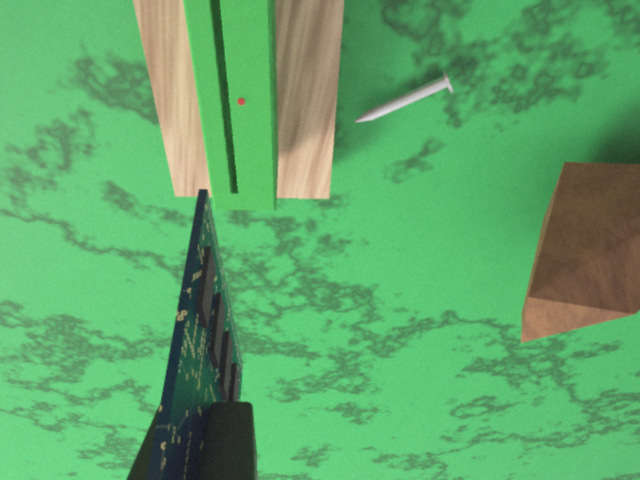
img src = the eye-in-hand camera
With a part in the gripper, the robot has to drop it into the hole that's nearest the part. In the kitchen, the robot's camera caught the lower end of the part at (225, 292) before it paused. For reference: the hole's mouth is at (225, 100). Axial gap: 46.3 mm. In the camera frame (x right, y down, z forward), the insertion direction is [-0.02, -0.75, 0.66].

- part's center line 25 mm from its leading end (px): (213, 395)
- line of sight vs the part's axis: 55°
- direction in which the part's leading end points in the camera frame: [-0.02, -0.75, 0.66]
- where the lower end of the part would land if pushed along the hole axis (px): (240, 159)
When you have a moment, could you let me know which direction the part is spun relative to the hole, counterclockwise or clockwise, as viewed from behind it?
Counterclockwise
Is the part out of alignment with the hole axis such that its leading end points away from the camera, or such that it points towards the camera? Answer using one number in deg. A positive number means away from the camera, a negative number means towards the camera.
0
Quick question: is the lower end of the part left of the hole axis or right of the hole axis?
right
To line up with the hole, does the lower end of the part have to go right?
no
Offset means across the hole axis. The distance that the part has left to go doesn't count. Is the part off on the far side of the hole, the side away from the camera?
Yes
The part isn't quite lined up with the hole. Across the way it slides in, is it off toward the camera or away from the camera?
away
